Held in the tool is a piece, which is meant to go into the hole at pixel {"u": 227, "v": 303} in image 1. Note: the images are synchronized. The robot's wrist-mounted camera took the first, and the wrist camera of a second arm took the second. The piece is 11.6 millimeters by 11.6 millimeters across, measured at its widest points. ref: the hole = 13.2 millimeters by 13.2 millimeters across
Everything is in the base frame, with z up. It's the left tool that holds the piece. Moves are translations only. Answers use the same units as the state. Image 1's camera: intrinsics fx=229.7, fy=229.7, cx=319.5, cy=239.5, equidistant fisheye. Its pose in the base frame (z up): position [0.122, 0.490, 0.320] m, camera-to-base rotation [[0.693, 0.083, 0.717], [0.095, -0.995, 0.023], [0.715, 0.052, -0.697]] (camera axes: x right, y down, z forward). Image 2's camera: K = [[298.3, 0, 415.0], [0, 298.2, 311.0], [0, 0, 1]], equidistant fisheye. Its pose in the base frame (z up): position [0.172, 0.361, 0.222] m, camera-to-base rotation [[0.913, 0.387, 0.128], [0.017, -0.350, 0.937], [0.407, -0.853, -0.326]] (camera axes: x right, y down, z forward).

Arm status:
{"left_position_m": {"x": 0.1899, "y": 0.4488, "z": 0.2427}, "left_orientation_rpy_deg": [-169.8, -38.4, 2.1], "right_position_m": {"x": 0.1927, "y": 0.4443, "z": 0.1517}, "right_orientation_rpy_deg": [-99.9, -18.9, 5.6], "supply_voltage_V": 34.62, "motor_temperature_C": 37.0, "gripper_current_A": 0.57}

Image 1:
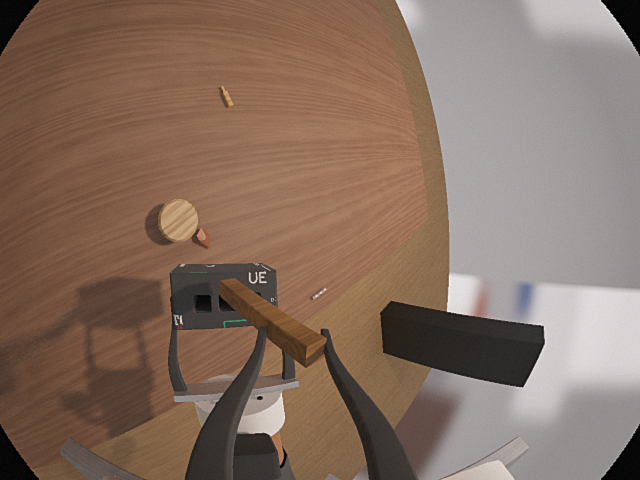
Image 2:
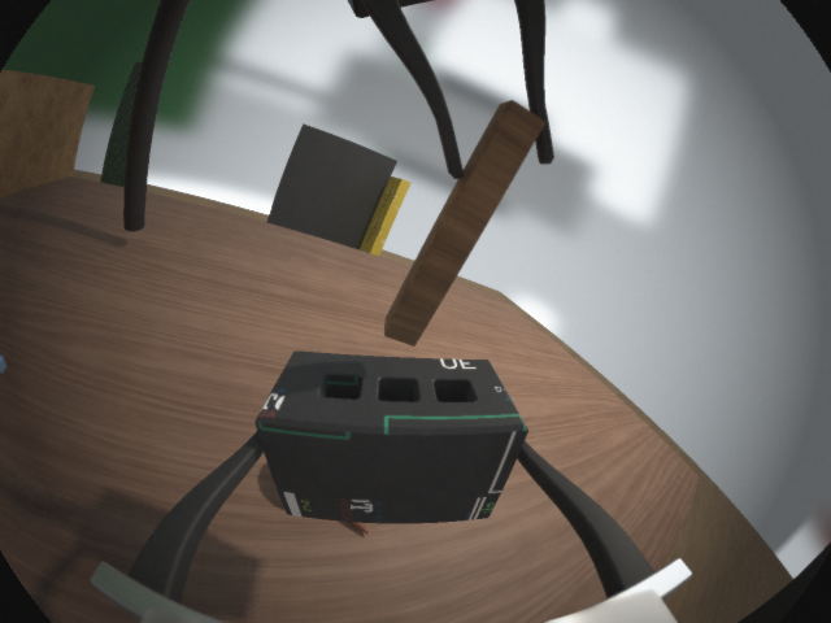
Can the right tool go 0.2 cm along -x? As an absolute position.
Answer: {"x": 0.1907, "y": 0.4443, "z": 0.1517}
